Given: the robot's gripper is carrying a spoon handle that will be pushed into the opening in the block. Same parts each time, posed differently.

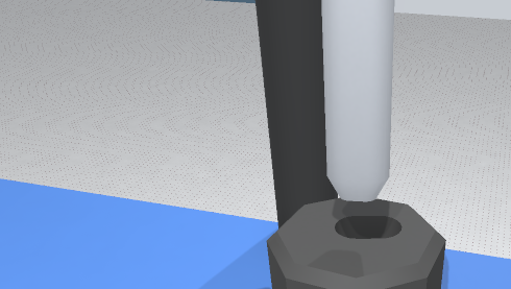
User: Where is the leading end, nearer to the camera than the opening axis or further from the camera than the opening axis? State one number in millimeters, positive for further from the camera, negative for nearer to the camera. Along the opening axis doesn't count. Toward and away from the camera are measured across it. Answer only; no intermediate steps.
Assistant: -0.2
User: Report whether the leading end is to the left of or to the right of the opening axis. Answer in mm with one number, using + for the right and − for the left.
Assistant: -1.8
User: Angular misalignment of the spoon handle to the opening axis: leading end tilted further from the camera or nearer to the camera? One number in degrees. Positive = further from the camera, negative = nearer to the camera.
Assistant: -4
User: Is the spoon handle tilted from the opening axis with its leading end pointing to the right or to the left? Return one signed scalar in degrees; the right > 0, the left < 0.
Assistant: 0
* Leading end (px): (358, 196)
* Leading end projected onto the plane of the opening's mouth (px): (358, 227)

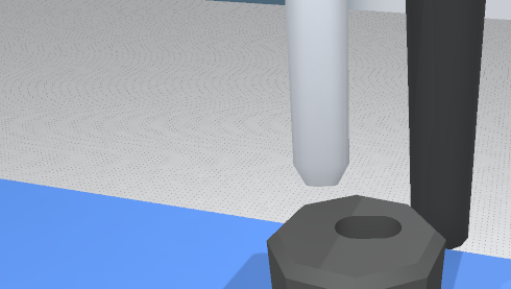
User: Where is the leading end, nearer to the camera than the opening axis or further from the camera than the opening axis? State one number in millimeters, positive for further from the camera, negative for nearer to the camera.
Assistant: 10.8
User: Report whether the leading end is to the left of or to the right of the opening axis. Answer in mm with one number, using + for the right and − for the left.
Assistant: -8.6
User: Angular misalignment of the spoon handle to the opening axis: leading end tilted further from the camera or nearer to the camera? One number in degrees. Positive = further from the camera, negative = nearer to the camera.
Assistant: -10
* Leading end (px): (321, 183)
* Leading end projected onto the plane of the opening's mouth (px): (322, 200)

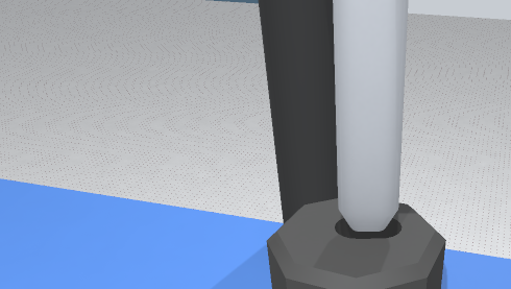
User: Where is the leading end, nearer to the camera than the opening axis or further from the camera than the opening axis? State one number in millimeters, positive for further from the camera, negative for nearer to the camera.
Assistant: 0.0
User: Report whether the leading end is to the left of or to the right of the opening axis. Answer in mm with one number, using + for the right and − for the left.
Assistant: 0.0
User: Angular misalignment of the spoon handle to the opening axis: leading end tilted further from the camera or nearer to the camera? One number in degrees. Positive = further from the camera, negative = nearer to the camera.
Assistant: 0
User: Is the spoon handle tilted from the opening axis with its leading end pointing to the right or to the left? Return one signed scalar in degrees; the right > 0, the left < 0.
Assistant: 0
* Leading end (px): (368, 226)
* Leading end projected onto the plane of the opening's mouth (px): (368, 226)

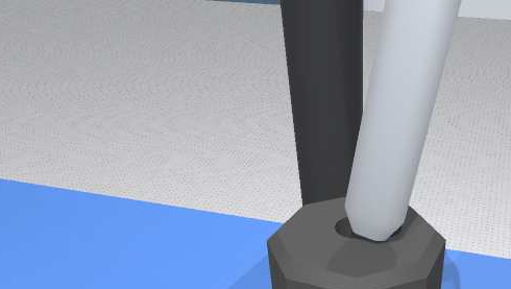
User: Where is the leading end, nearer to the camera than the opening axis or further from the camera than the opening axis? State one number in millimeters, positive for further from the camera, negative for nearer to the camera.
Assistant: -3.6
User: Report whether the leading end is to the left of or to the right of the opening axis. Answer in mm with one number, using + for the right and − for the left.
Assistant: 0.3
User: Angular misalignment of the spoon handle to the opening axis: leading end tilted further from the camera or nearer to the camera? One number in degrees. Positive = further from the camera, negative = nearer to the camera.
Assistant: -6
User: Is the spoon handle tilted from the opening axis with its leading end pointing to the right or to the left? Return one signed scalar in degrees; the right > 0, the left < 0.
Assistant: -11
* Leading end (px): (369, 233)
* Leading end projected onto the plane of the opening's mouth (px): (369, 237)

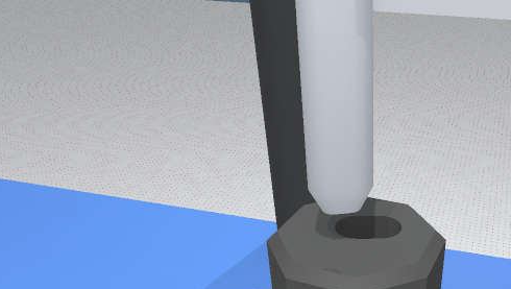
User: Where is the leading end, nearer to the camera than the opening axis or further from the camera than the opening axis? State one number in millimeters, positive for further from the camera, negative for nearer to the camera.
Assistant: -5.1
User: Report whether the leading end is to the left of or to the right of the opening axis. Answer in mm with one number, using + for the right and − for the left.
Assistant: -4.6
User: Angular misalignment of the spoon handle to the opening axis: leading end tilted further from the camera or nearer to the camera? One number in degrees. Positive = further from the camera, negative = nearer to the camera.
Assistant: -5
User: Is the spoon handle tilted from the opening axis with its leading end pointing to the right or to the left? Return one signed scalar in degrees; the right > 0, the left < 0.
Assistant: 1
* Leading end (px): (341, 208)
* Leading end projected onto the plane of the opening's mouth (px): (342, 241)

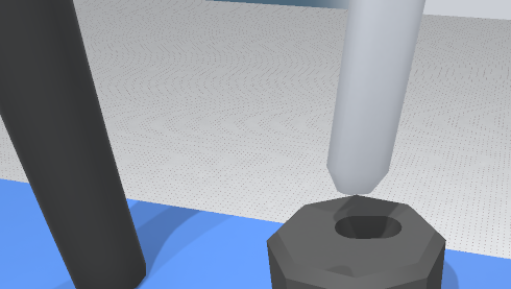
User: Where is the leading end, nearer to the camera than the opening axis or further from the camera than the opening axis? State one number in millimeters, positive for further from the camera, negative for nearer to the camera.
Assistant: -1.6
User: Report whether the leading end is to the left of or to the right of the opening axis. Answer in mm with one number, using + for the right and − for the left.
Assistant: -2.5
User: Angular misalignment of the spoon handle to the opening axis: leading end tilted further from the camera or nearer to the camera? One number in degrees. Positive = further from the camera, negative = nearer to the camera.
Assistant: 1
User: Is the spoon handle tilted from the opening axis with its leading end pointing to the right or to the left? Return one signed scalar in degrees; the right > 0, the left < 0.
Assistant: -9
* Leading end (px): (354, 188)
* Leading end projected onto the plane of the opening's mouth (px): (354, 231)

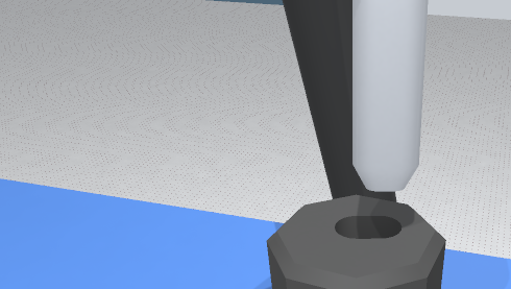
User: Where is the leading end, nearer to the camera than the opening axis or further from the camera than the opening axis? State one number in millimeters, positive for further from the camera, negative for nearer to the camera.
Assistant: -3.9
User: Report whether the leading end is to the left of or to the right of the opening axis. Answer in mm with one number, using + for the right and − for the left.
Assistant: 2.8
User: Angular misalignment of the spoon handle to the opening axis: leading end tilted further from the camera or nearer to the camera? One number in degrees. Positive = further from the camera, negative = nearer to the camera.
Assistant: -8
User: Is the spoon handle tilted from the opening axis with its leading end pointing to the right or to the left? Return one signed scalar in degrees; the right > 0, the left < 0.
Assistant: 0
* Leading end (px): (385, 187)
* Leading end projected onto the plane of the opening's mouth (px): (383, 238)

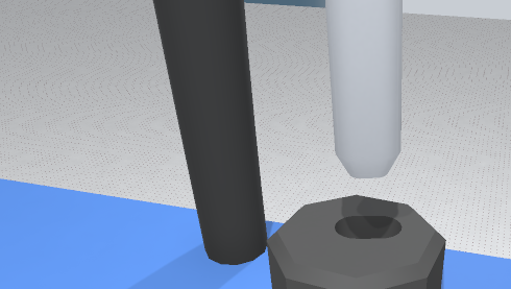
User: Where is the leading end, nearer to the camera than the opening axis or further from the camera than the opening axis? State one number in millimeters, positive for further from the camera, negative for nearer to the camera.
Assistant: -1.6
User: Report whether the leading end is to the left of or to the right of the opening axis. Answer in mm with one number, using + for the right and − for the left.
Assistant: 0.0
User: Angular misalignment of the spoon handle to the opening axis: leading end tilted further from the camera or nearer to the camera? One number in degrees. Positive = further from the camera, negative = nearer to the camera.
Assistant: 1
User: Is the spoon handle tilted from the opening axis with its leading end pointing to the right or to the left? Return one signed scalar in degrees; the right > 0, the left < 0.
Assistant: 2
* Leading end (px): (368, 173)
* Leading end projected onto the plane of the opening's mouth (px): (368, 231)
